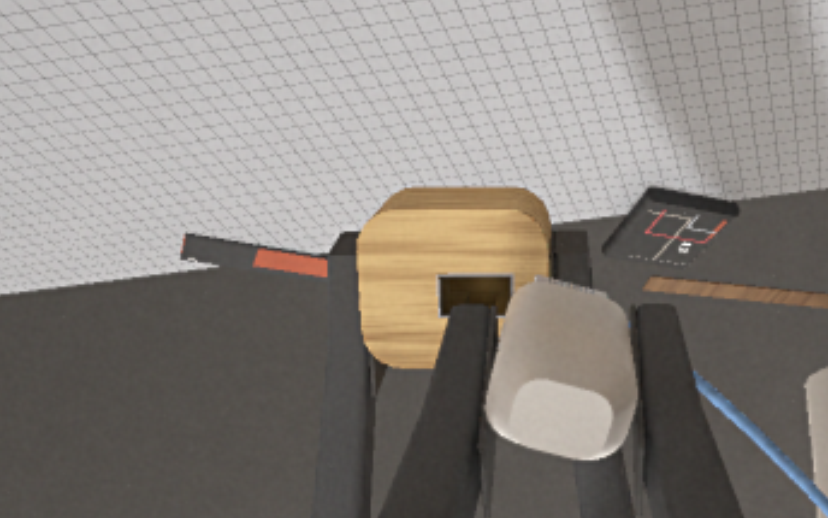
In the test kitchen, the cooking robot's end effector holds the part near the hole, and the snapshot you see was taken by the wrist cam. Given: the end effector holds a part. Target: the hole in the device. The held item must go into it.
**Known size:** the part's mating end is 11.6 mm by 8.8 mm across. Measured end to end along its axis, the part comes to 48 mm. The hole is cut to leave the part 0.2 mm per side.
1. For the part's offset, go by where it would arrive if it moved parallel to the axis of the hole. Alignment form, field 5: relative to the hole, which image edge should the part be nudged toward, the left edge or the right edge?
Left edge

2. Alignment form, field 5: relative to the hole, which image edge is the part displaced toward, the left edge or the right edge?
Right edge

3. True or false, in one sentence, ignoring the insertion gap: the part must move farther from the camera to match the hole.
True, it must move farther from the camera.

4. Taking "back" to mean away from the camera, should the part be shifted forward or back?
back

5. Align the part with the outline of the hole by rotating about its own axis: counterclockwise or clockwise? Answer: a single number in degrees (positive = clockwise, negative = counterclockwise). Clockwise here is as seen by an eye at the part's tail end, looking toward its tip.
-16
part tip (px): (565, 302)
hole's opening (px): (475, 295)
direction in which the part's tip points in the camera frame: [-0.02, -0.26, 0.97]
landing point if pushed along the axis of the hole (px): (566, 290)
